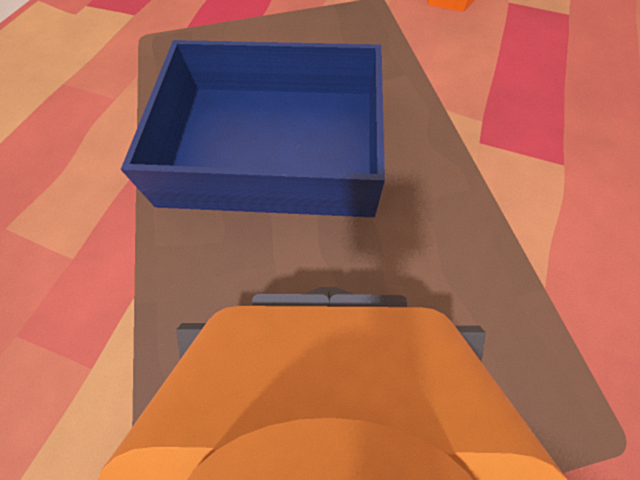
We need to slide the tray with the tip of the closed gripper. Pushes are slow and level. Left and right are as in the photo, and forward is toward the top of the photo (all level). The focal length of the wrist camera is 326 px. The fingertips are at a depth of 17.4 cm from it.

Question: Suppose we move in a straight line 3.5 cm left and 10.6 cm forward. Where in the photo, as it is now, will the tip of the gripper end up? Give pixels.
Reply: [275, 146]

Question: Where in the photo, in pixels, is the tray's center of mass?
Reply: [271, 132]

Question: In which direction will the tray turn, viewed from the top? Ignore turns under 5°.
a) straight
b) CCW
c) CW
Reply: a

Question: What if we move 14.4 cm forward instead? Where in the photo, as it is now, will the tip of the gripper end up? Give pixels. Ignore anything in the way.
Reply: [326, 104]
